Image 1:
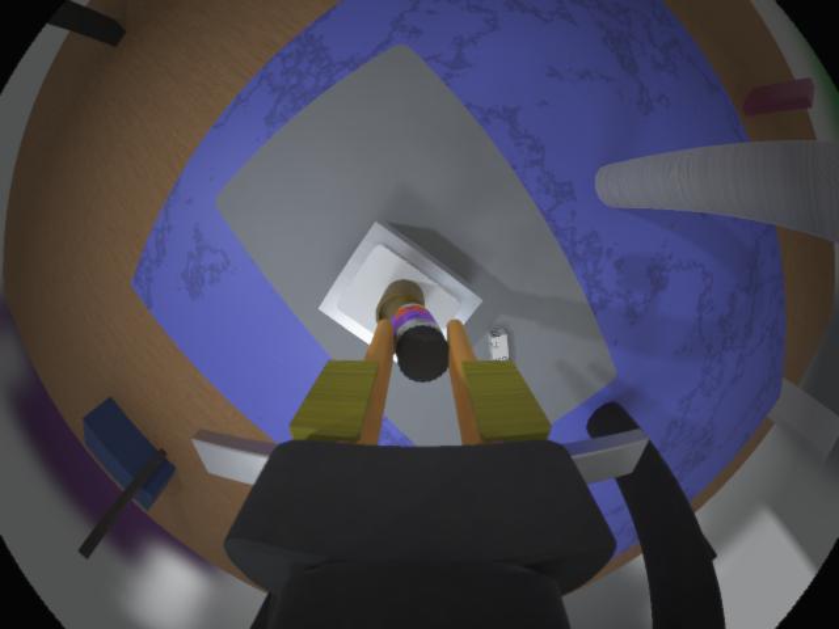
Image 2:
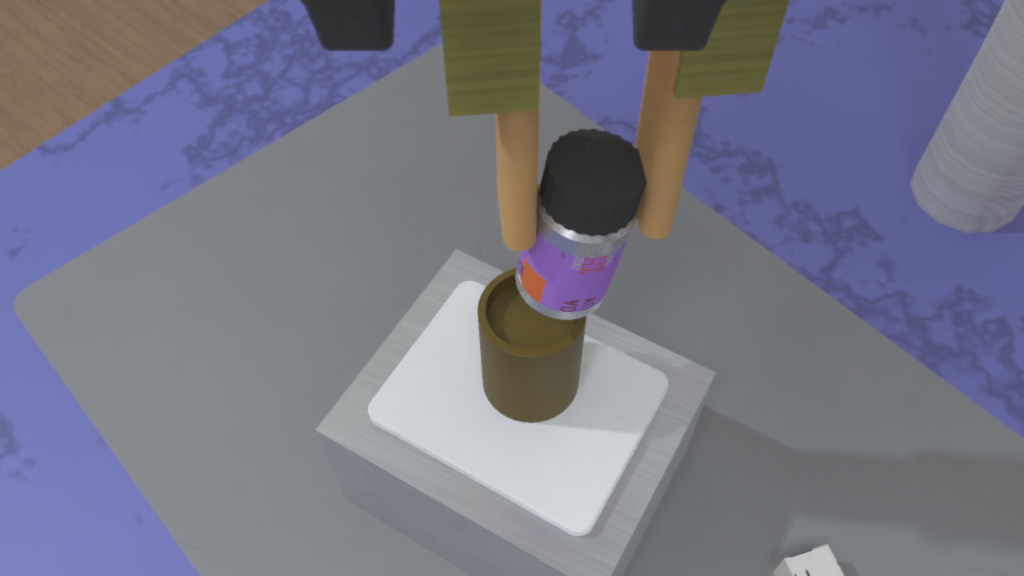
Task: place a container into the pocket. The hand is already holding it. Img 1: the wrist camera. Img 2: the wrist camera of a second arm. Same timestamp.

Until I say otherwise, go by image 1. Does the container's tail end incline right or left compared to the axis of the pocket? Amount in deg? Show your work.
Leading end at (411, 323)
50 mm back along its center line: (424, 358)
If it were straight, that would be at (408, 358)
The difference has a component of 15.7 px right
At about 2.14 px/mm, that's 15.7 / 2.14 = 7.3 mm
Its tail end leans asin(7.3 / 50) = 8° that way, so its leading end points left
Answer: 8° right

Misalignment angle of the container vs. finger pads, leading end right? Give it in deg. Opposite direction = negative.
-9
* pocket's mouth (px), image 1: (400, 316)
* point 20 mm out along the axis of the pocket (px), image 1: (397, 326)
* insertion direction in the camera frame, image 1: [0.00, -0.30, 0.95]
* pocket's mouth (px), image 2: (532, 309)
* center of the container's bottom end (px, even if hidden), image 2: (559, 284)
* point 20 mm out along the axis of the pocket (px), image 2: (532, 271)
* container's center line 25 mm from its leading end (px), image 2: (577, 231)
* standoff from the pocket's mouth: 12.5 mm
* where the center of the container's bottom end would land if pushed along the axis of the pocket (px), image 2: (558, 308)
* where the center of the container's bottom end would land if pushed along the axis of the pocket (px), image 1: (412, 317)

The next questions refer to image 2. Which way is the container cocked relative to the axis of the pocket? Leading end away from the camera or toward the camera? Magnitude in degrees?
1° toward
